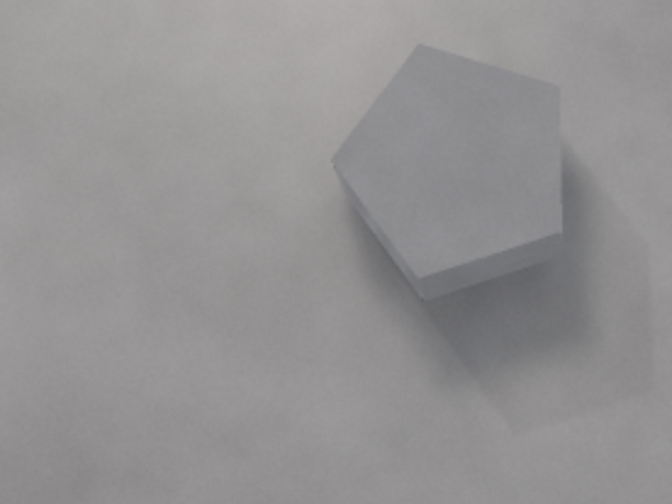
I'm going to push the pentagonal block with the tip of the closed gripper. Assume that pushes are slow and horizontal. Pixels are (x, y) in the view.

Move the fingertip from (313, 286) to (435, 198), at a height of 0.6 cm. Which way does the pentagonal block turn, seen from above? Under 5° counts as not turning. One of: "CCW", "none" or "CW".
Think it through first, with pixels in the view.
In the view, it goes mostly right.
The center of mass is at (458, 175). Projected to the push's height, it's at (459, 186).
The push's line passes through the center of mass.
Pushing right, through the center of mass, slides it with almost no turn.
Answer: none
